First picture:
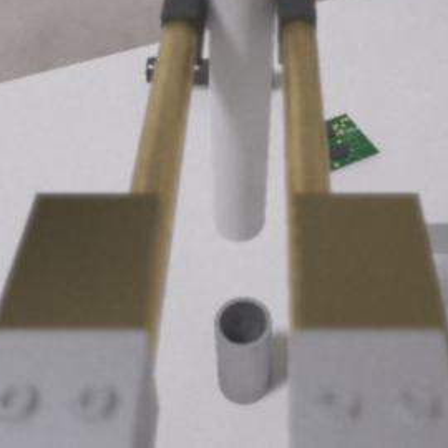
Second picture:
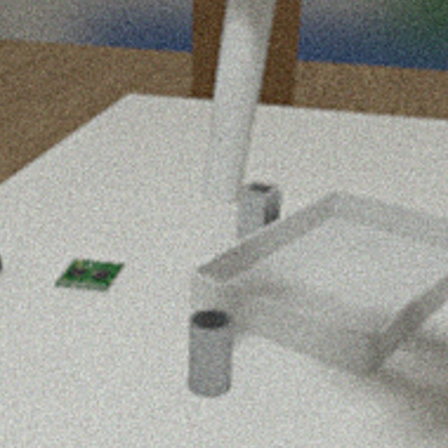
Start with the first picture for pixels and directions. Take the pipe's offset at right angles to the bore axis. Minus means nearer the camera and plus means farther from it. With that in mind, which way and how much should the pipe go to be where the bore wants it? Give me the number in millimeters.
+2.7 mm

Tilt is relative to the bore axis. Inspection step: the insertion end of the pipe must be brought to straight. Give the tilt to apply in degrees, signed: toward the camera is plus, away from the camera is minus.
7°

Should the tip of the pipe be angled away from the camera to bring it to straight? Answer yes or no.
no
